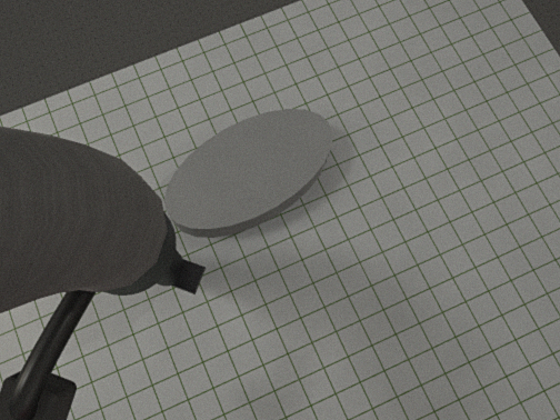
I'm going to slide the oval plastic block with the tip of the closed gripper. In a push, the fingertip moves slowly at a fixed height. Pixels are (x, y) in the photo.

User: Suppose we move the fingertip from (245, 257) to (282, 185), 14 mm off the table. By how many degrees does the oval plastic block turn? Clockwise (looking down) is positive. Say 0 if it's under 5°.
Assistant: -17
